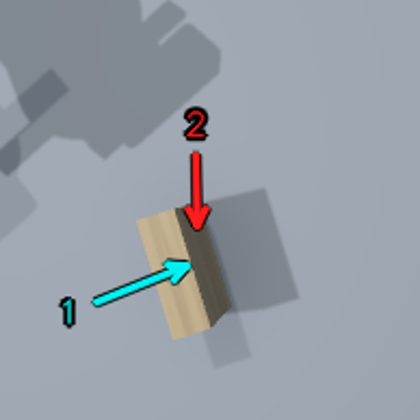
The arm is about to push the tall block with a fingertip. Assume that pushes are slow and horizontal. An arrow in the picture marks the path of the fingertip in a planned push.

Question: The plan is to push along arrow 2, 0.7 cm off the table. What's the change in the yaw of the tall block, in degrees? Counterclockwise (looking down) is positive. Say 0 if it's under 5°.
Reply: 0
